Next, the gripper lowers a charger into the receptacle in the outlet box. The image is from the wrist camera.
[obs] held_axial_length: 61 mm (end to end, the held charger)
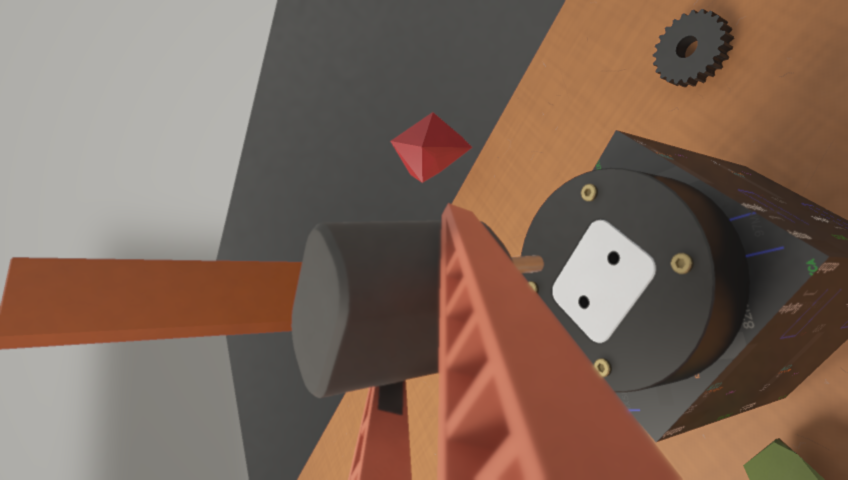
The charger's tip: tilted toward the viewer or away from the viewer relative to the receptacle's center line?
toward
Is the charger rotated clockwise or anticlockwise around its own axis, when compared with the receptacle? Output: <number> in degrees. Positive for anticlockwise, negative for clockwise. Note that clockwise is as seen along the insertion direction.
-3
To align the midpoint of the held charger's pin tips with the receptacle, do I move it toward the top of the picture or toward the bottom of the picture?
up
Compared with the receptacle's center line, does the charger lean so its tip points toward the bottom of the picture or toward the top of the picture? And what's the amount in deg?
4° up
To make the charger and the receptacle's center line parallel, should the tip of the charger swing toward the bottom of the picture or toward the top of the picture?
down
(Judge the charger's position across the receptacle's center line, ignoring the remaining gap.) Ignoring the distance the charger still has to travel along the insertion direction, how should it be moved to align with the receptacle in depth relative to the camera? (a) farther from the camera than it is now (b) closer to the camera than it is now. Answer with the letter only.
a
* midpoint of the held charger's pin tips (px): (524, 288)
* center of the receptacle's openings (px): (598, 280)
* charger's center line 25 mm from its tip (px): (450, 297)
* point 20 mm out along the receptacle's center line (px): (557, 281)
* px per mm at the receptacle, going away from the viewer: 2.6
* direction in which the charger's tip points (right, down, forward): [0.86, -0.04, 0.51]
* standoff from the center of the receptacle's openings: 0.0387 m
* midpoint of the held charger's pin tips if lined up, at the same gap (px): (514, 281)
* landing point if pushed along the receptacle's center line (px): (609, 287)
